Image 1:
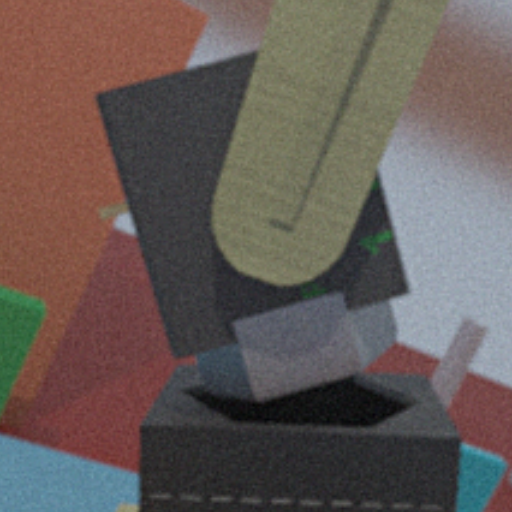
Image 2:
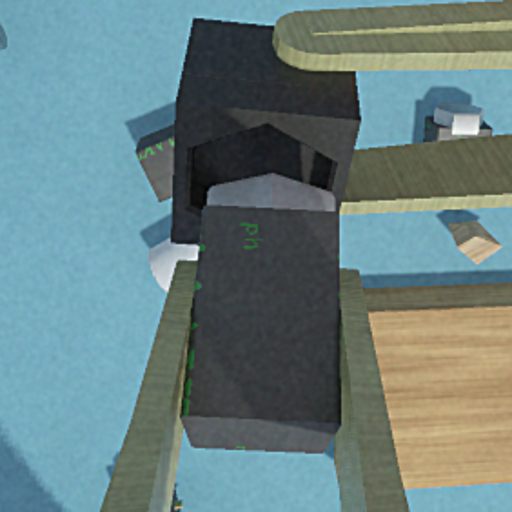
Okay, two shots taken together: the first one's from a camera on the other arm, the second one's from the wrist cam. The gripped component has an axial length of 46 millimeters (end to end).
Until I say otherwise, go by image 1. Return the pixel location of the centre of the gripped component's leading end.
(304, 367)

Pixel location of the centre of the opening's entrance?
(302, 396)

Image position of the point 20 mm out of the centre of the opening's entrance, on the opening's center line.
(307, 269)

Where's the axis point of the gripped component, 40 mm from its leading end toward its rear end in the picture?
(232, 111)

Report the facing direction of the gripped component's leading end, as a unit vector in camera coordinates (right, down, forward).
[0.26, 0.96, 0.14]

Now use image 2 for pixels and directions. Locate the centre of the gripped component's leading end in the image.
(270, 204)

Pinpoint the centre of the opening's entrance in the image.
(259, 186)

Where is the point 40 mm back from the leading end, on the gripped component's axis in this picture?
(260, 401)

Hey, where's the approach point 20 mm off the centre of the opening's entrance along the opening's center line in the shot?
(255, 257)

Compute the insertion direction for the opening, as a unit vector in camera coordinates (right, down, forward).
[0.01, -0.60, 0.80]

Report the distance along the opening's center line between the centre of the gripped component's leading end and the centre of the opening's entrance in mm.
5.2 mm

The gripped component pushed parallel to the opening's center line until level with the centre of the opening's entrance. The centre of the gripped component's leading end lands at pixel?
(271, 187)

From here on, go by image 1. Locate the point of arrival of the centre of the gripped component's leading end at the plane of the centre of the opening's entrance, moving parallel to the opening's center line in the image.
(302, 400)

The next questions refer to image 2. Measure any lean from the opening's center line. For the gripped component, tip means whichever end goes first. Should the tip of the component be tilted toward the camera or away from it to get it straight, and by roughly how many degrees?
Away from the camera, 18°

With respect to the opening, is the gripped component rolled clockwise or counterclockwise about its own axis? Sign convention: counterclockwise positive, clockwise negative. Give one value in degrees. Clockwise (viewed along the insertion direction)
4

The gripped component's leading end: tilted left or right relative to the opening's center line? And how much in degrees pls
Right, 1°
